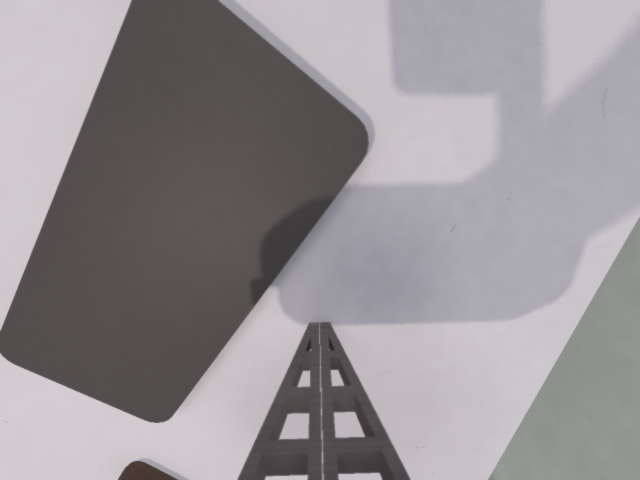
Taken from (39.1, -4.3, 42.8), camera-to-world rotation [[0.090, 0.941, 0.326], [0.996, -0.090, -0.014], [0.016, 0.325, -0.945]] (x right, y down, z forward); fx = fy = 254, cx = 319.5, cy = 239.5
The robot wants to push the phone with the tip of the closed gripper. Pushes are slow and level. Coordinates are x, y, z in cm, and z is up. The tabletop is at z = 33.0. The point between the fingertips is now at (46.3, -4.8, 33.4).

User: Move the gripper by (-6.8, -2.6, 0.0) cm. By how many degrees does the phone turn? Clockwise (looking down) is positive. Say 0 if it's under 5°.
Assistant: -25
